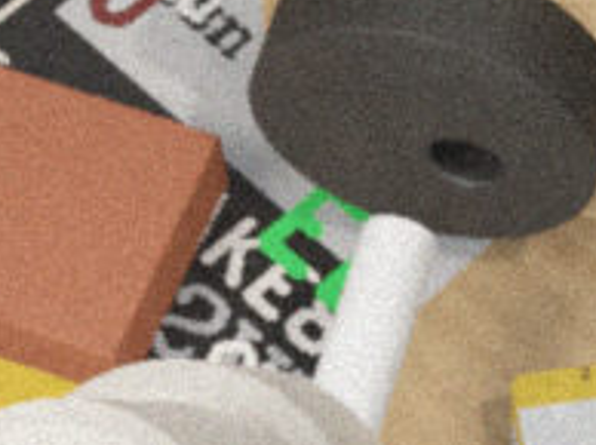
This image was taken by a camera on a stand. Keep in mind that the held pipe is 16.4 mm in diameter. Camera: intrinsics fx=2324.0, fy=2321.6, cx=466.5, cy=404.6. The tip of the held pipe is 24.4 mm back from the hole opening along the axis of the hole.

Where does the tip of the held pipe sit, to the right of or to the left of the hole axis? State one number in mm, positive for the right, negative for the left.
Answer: -8.4
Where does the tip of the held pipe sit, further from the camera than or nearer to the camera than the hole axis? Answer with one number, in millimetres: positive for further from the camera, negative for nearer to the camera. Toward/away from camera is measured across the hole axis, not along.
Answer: -4.0
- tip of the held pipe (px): [400, 237]
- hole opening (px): [464, 163]
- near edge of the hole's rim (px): [470, 144]
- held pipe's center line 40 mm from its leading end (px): [348, 400]
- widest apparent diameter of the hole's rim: 76 px
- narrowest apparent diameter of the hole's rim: 39 px
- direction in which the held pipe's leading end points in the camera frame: [0.26, -0.87, 0.42]
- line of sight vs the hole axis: 59.4°
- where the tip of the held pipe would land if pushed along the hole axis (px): [430, 143]
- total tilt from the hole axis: 0.3°
